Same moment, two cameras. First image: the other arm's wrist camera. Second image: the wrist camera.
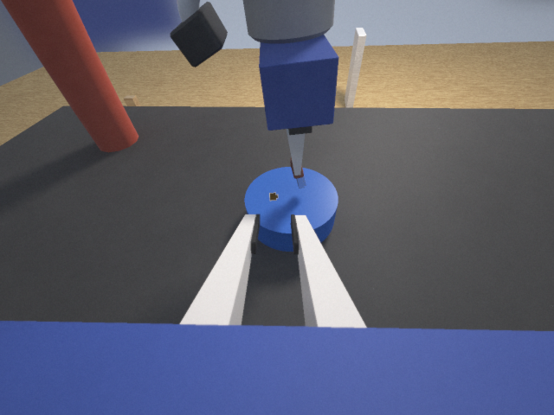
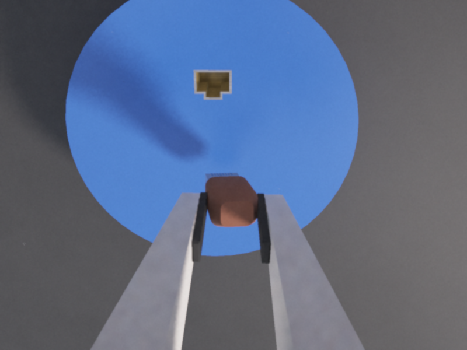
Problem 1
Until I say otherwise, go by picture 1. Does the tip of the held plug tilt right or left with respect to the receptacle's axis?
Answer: right

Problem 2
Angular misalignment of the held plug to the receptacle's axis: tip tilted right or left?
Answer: right

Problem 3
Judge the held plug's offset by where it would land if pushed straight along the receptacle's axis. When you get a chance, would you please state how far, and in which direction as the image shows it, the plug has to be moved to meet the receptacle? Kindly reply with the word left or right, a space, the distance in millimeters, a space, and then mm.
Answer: left 33.6 mm

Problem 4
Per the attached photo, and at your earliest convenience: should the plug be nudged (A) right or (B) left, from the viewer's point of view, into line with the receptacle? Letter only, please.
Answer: B

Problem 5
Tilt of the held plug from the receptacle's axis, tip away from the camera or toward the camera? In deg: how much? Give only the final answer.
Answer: toward, 8°

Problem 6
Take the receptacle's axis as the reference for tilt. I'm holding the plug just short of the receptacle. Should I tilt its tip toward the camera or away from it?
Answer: Away from the camera.

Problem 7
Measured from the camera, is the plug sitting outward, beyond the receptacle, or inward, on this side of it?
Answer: Outward
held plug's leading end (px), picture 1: [301, 185]
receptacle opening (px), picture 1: [272, 196]
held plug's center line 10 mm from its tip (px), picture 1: [299, 178]
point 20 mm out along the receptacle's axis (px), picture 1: [271, 184]
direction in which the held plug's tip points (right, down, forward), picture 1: [0.27, 0.75, 0.60]
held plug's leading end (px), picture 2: [221, 181]
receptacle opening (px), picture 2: [212, 82]
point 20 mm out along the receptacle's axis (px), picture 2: [209, 96]
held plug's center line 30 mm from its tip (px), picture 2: [233, 206]
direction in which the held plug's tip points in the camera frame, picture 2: [-0.15, -0.23, 0.96]
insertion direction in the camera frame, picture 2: [0.00, -0.43, 0.90]
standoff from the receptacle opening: 11.5 mm
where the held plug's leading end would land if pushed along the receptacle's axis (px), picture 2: [222, 168]
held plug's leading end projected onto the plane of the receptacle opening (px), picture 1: [301, 192]

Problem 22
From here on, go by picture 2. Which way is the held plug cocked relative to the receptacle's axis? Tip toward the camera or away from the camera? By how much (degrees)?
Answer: away, 13°

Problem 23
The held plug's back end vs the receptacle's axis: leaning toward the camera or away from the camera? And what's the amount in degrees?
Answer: toward, 13°

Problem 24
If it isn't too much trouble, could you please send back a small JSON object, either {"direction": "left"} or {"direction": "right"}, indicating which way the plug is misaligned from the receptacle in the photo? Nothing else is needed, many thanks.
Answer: {"direction": "right"}

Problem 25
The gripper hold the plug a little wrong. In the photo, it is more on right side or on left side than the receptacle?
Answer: Right side
